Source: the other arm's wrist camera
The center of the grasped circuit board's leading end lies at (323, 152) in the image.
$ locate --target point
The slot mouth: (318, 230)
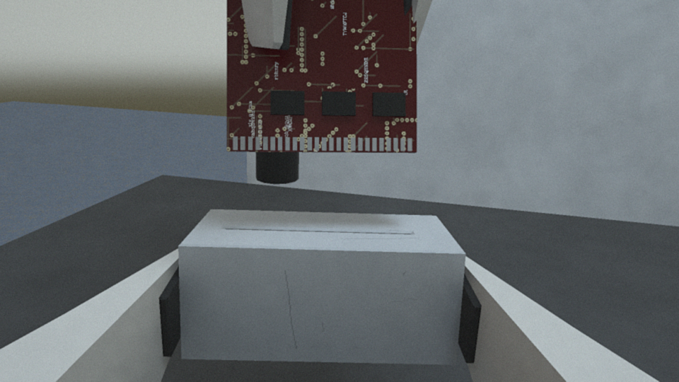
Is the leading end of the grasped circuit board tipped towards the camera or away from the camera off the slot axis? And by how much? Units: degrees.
12° towards
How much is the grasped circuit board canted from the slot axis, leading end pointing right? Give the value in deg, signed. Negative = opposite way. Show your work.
Leading end at (323, 152)
30 mm back along its center line: (323, 43)
If it were straight, that would be at (326, 39)
The difference has a component of 3.3 px left
At about 3.7 px/mm, that's 3.3 / 3.7 = 0.9 mm
Its tail end leans asin(0.9 / 30) = 2° that way, so its leading end points right
So: +2
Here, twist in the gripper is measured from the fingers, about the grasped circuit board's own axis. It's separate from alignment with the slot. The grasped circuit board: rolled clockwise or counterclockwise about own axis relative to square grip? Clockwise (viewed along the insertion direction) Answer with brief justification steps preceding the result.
Across its leading end, its midline runs from (229, 151) to (414, 152)
Square in the fingers, that would run from (234, 148) to (397, 155)
So it's rolled about 25° clockwise
So: clockwise
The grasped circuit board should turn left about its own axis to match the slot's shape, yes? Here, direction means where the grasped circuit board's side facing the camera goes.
yes
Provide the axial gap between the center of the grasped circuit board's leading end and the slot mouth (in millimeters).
22.3
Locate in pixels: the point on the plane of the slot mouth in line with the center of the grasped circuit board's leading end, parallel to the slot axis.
(321, 230)
